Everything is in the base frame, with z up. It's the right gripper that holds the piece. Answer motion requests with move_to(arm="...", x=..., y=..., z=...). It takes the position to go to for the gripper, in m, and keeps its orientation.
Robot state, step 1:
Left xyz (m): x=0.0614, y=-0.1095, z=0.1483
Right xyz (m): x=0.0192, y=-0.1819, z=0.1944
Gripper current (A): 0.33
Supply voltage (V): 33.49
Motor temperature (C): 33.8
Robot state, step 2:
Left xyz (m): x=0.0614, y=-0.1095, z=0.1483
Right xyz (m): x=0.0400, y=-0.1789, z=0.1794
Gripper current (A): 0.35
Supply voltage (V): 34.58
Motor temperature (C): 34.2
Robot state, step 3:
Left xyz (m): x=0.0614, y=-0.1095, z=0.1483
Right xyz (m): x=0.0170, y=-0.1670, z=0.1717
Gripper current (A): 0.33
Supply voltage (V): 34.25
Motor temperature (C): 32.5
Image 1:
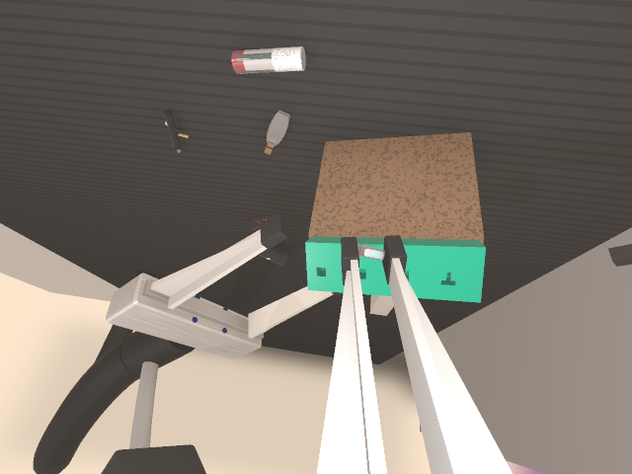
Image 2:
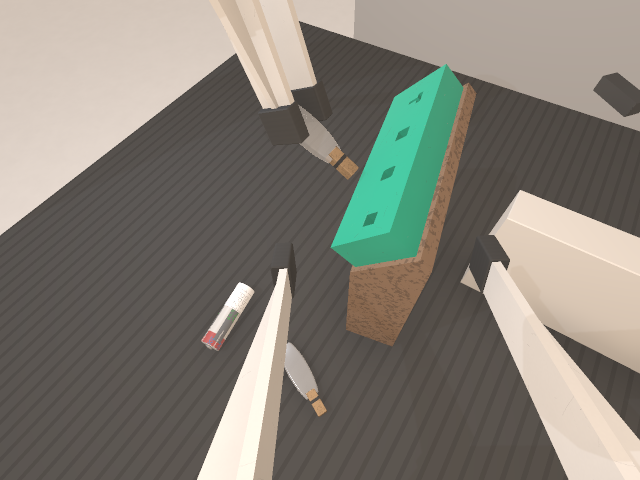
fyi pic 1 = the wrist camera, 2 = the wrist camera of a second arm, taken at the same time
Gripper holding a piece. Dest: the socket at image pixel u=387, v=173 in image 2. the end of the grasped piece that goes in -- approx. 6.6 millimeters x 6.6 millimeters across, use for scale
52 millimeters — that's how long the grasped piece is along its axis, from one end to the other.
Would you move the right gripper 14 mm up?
move_to(arm="right", x=0.0170, y=-0.1670, z=0.1857)
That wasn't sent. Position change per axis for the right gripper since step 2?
x=-0.0230, y=0.0119, z=-0.0077
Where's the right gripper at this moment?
x=0.0170, y=-0.1670, z=0.1717
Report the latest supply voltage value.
34.25 V
